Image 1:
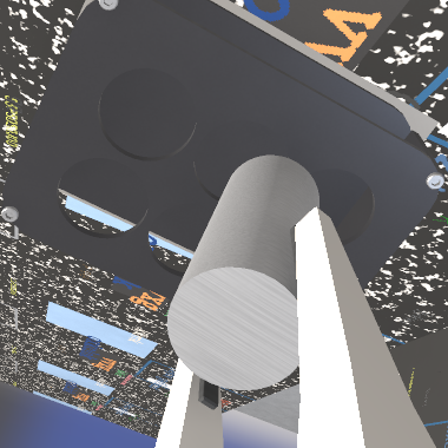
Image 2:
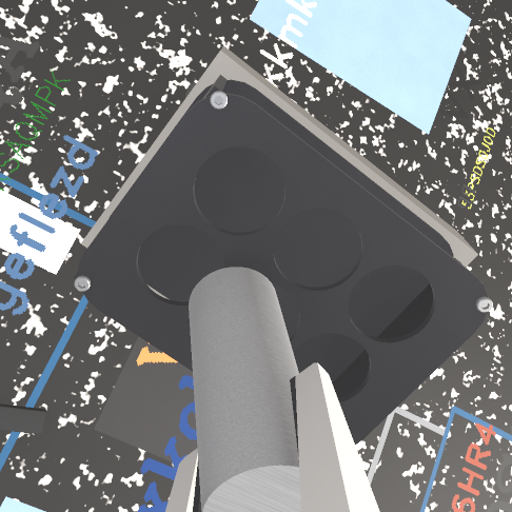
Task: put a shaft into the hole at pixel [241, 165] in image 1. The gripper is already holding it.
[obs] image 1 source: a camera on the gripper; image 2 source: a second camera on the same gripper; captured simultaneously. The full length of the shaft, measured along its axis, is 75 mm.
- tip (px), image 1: (271, 200)
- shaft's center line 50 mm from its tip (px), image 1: (251, 275)
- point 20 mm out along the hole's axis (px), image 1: (242, 196)
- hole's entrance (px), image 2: (257, 319)
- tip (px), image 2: (233, 304)
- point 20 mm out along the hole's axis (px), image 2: (257, 351)
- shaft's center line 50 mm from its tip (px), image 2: (253, 422)
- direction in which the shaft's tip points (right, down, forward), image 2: [-0.12, -0.48, 0.87]
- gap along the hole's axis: 7 mm
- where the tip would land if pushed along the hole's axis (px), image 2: (233, 293)
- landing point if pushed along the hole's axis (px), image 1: (270, 189)
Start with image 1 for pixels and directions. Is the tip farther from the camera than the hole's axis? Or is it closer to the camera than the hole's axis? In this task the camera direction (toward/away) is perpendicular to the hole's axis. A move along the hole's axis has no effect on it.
farther
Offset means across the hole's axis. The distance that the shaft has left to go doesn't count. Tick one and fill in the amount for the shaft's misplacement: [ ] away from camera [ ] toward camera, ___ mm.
Away from camera, 9 mm
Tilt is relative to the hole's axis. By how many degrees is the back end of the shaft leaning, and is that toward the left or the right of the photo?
8°, toward the left.
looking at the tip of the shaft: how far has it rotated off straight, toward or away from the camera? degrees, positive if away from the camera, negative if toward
+9°
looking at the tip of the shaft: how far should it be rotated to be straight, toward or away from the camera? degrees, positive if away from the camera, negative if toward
-9°
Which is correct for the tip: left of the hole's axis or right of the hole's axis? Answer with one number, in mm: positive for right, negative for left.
8
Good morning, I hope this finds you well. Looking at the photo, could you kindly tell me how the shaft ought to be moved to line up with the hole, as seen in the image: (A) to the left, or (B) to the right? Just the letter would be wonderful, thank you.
A
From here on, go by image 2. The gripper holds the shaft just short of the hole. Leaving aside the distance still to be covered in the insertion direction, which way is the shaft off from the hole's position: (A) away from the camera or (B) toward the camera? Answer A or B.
B
